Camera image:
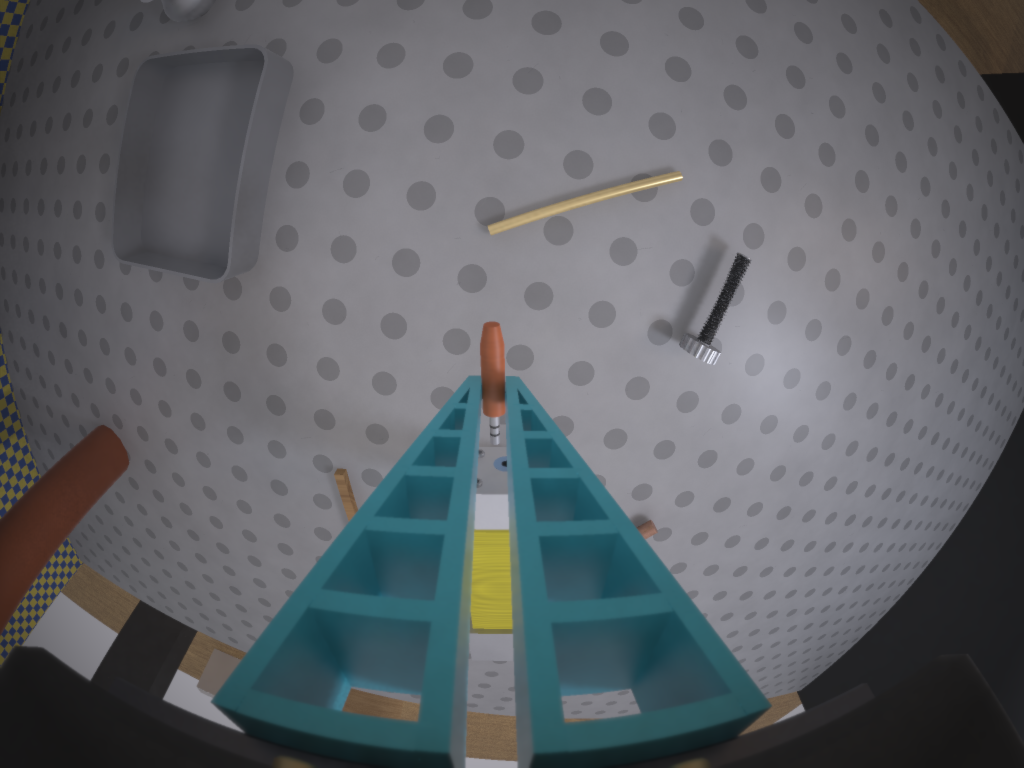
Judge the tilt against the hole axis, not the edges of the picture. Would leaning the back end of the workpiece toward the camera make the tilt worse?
Yes
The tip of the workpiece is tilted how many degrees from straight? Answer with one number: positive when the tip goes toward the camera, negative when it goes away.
-5°
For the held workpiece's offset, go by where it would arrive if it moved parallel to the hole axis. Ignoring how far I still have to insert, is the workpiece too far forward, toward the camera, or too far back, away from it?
It's too far back.
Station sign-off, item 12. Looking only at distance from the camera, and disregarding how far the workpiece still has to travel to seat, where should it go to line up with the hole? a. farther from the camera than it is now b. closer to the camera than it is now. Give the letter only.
b
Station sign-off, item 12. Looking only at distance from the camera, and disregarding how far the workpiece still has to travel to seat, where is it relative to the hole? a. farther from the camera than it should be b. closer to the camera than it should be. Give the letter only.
a
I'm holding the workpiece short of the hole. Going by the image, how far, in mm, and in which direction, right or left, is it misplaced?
4.1 mm, left
